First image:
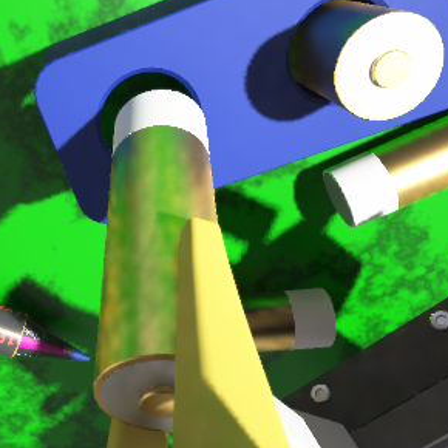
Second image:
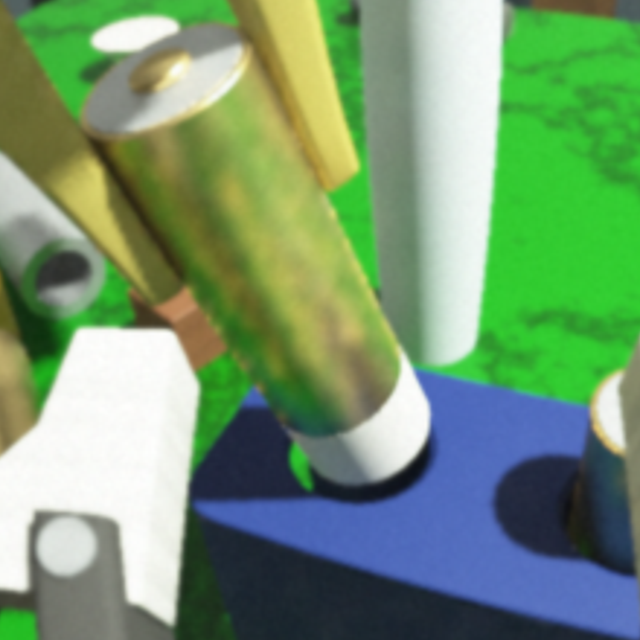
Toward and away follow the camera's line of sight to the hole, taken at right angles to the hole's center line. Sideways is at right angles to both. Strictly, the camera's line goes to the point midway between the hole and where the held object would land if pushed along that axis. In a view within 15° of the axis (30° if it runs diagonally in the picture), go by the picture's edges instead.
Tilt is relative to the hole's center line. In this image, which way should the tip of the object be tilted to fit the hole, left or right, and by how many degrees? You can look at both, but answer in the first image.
Left, 13 degrees
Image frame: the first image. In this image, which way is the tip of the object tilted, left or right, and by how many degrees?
Right, 13 degrees
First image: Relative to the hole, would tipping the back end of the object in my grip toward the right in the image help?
Yes
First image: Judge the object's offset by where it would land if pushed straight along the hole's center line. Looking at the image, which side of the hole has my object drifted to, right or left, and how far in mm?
Right, 1.5 mm
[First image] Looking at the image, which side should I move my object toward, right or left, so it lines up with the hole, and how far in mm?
Left, 1.5 mm
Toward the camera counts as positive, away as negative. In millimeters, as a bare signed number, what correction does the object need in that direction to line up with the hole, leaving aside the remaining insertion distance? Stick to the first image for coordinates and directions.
1.0
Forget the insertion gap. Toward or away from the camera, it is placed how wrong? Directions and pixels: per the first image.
Too far away from the camera
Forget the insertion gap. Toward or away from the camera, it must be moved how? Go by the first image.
Toward the camera
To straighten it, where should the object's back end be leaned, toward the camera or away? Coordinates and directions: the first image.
It should be leaned toward the camera.
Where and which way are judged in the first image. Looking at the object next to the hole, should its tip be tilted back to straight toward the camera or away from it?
Its tip should be tilted back away from the camera.
